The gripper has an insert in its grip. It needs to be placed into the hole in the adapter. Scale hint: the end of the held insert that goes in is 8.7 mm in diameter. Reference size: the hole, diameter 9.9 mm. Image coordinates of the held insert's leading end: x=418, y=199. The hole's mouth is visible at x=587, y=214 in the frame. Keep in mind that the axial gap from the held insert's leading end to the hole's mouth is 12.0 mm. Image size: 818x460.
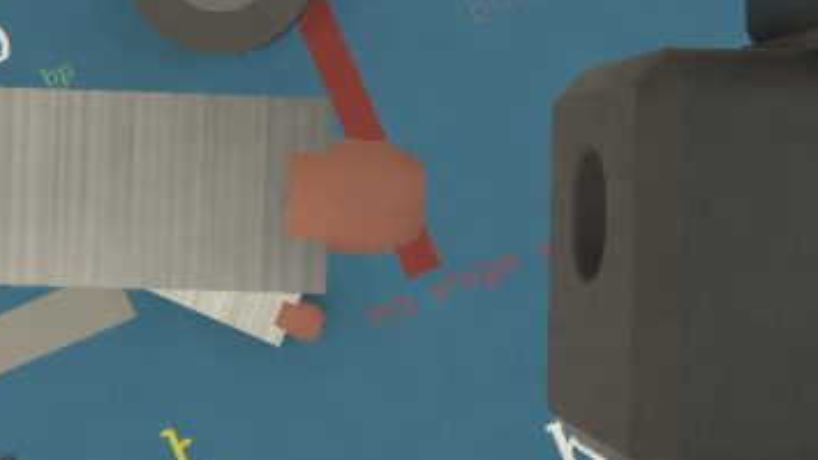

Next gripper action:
Shift the insert 0.9 mm down in the image and 4.0 mm towards the camera. Then push it straight in.
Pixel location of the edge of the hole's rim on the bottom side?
x=586, y=280
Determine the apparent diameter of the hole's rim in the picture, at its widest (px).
133
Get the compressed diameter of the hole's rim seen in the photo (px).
34
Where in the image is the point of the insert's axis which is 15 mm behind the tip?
x=221, y=192
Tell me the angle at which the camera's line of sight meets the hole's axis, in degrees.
75.5
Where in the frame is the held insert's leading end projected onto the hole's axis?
x=426, y=211
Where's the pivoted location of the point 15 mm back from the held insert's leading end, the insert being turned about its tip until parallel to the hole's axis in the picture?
x=221, y=196
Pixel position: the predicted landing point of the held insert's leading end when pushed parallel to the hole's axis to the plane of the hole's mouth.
x=574, y=201
